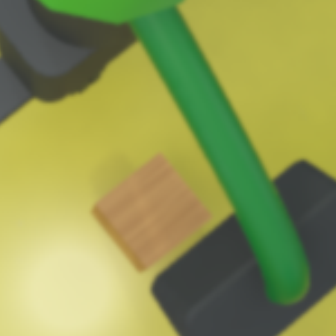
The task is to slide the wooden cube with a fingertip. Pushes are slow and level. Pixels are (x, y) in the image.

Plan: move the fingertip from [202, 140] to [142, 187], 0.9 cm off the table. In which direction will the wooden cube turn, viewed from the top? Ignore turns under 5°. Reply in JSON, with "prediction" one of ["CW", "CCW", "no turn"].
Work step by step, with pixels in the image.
In the image, it goes mostly left.
The center of mass is at [149, 214].
The push's line passes above the center of mass.
Pushing left, above the center of mass, turns it counterclockwise.
Answer: {"prediction": "CCW"}
